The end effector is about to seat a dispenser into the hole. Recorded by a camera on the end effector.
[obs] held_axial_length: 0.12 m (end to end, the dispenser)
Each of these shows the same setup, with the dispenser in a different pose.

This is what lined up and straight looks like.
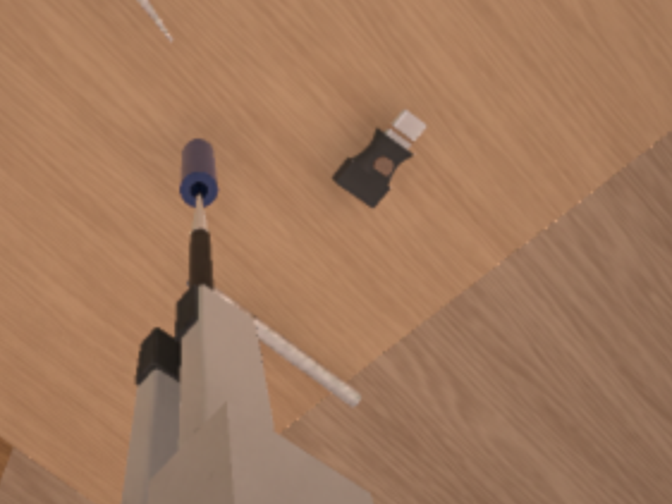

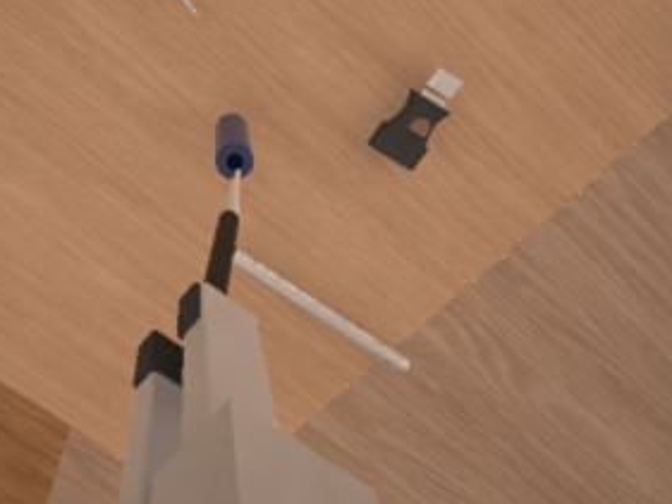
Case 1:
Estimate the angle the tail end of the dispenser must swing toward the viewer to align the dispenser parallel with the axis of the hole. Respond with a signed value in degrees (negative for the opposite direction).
+4

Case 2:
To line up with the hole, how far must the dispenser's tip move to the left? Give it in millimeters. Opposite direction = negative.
+1.0

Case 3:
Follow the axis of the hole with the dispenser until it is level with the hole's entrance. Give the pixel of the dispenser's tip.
(236,159)
